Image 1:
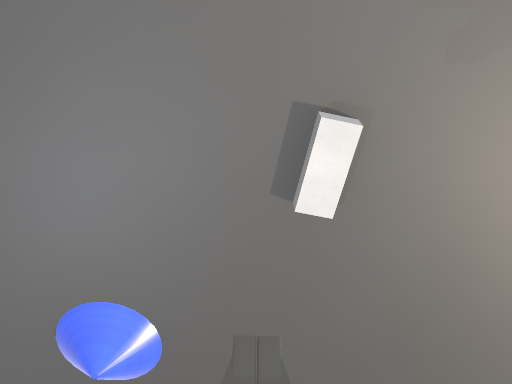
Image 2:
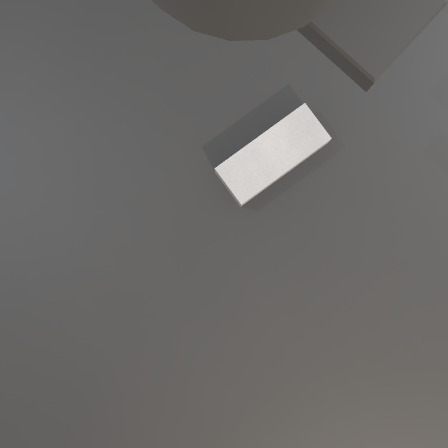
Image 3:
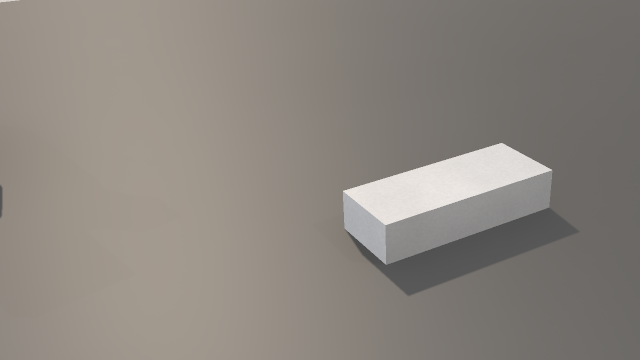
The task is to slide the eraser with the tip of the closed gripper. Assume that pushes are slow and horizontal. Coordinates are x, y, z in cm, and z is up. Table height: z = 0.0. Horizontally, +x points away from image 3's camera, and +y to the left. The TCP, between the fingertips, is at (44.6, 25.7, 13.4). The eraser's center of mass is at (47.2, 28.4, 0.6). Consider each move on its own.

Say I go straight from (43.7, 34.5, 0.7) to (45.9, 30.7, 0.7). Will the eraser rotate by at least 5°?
No

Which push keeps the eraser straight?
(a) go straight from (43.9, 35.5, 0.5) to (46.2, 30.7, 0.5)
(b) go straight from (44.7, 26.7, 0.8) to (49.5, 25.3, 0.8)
(a)

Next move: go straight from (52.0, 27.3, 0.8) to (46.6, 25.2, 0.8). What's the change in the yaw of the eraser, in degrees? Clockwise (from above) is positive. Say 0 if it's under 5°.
50

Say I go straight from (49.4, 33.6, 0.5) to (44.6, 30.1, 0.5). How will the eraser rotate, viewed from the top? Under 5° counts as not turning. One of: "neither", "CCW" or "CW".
CCW

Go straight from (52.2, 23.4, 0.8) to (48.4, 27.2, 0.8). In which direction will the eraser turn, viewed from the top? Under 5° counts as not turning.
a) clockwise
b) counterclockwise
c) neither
c

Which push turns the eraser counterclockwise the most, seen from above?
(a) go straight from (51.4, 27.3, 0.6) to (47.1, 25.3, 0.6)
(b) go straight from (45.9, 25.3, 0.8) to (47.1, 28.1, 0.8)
(b)
